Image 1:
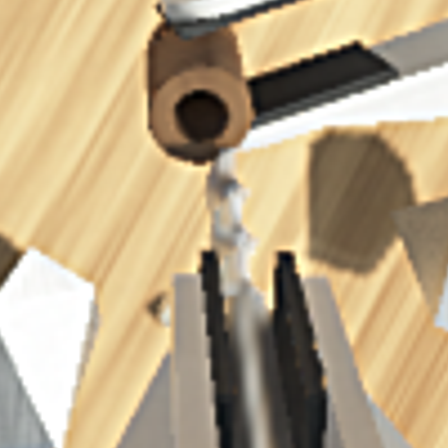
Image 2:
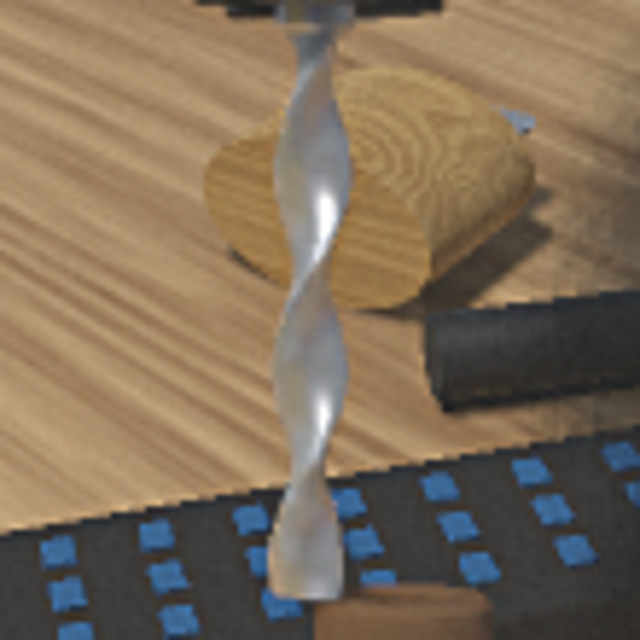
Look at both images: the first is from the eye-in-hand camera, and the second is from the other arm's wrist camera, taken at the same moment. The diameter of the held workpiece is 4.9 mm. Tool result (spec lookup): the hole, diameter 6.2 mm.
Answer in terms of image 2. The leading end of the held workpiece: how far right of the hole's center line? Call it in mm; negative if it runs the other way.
-6.3
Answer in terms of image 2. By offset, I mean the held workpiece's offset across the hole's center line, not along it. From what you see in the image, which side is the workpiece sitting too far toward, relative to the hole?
The left
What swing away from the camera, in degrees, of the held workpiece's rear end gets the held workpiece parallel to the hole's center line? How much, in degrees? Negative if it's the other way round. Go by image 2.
0
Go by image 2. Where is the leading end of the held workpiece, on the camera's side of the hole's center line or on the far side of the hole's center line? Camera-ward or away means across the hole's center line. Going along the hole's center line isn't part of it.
Camera's side
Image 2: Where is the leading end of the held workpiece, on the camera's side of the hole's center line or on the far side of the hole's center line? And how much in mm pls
Camera's side, 1.4 mm
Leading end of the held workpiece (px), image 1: x=224, y=166
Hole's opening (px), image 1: x=199, y=117
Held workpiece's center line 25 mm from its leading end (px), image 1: x=236, y=266
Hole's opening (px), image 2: x=403, y=596
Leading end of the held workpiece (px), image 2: x=305, y=595
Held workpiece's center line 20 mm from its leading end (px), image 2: x=311, y=280
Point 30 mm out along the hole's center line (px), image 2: x=413, y=122
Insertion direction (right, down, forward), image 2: [-0.01, 0.99, 0.16]
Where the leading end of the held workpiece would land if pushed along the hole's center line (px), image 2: x=305, y=598
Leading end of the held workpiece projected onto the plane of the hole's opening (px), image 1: x=224, y=166
